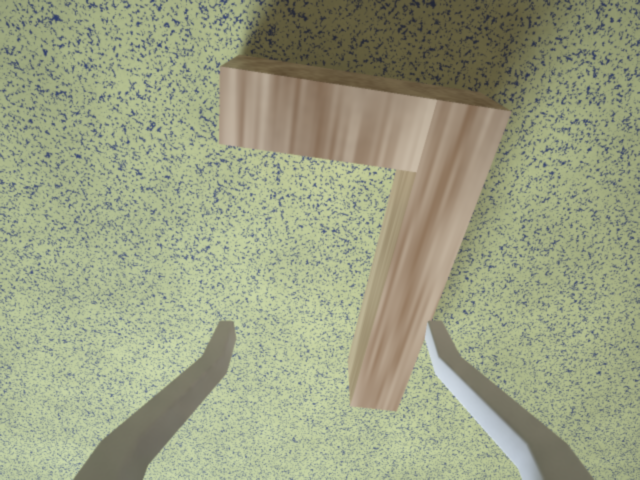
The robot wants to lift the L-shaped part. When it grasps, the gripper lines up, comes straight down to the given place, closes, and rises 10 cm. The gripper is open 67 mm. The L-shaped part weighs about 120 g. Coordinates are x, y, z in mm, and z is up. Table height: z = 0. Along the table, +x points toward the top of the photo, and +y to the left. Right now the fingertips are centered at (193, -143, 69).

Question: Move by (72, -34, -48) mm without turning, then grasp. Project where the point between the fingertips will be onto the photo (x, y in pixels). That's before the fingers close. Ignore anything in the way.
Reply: (426, 89)

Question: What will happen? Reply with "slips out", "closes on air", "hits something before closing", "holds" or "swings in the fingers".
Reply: hits something before closing
